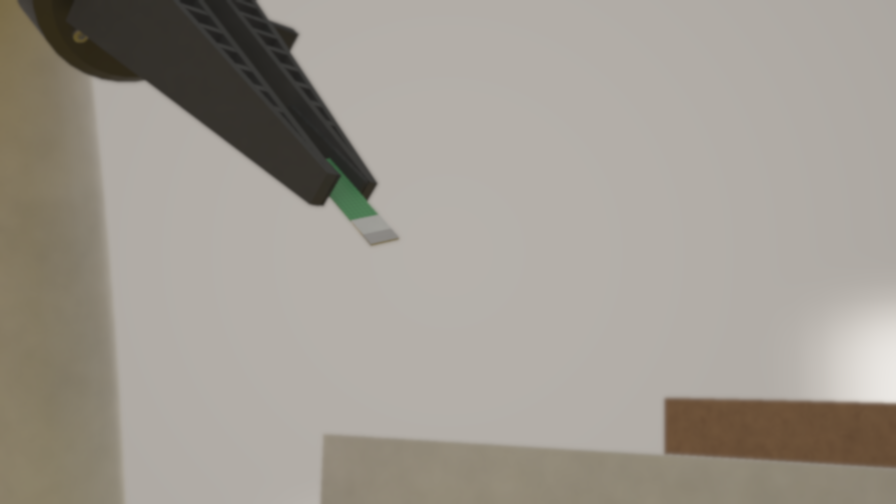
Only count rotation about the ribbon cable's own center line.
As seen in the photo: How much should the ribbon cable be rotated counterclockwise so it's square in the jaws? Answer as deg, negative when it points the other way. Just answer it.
-20.8
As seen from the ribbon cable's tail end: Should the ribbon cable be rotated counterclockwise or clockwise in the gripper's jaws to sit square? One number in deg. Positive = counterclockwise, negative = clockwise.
20.8
